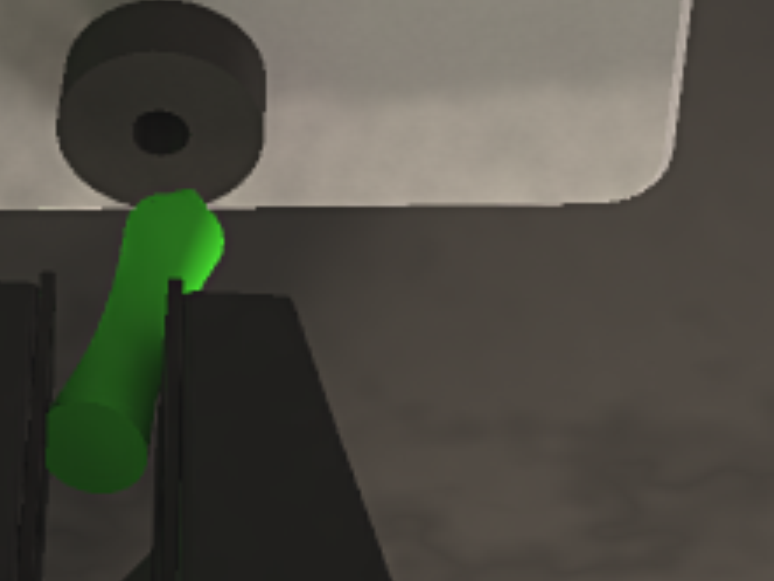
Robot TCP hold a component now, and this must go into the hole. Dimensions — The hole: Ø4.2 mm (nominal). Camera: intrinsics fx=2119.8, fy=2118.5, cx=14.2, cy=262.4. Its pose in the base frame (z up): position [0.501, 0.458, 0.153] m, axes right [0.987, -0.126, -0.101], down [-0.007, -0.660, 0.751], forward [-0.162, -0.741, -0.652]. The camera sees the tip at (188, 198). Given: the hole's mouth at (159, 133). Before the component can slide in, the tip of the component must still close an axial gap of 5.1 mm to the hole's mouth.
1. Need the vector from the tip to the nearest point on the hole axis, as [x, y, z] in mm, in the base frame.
[-2.3, 1.8, -0.2]
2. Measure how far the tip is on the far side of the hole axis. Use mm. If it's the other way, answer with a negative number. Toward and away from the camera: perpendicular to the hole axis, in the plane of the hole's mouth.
1.5
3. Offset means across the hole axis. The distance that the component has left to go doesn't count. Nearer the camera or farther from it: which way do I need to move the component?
Nearer the camera.
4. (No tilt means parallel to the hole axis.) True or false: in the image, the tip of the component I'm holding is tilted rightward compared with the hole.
True
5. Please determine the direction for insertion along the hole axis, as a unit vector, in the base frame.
[0.00, -0.09, -1.00]
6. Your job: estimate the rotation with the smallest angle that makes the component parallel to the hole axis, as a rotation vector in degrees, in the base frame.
[11, 8, -1]
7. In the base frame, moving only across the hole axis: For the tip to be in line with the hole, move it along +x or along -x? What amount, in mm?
2.3 mm -x
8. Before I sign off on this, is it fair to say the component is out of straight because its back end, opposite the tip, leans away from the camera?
No
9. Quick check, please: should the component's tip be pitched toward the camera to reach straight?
Yes
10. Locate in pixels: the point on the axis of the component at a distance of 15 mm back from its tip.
(143, 314)
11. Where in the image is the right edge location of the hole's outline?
(188, 136)
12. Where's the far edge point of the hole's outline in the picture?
(157, 155)
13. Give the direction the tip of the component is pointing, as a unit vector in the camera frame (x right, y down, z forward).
[0.27, -0.53, 0.80]
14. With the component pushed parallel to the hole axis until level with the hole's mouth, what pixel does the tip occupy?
(192, 151)
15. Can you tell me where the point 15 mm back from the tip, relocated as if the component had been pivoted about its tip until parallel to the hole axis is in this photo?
(176, 349)
